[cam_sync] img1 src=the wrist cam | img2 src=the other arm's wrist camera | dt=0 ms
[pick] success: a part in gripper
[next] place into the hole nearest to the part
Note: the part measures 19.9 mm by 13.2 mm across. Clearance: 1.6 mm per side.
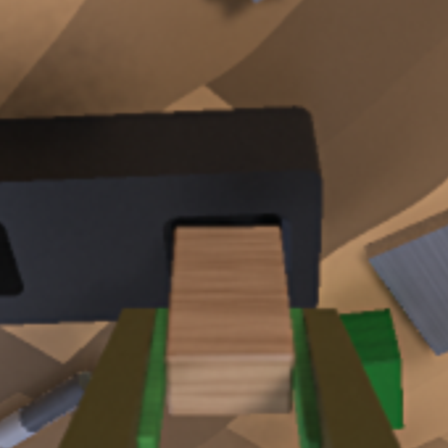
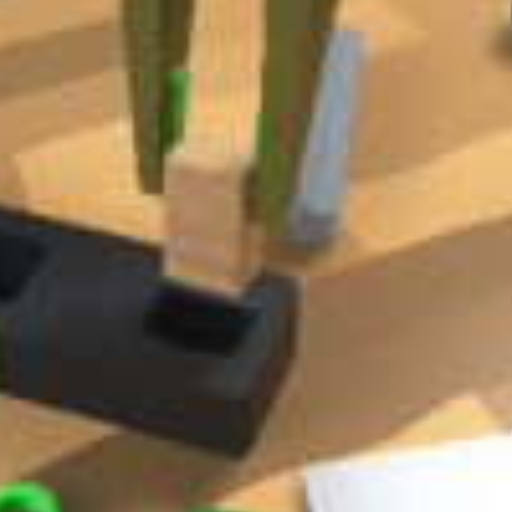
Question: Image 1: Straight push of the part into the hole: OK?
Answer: Not yet. Swing the part's tail end 6.6° further from the camera, pivoting on its tip. Turn it 2.8° anticlockwise, as seen from its tail end. Shift the part 7.2 mm further from the camera. Then push it straight in.

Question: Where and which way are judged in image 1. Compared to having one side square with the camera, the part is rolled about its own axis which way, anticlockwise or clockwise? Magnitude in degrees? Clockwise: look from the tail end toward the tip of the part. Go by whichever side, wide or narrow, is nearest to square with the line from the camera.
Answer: clockwise, 0.6°
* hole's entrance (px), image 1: (228, 250)
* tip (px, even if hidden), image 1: (227, 253)
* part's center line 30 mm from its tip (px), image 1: (229, 364)
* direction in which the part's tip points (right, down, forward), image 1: [-0.01, -0.54, 0.84]
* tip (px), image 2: (211, 273)
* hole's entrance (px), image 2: (200, 317)
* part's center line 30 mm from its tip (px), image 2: (214, 173)
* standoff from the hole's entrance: 8.5 mm
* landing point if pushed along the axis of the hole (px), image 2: (212, 297)
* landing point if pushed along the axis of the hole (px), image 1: (227, 224)
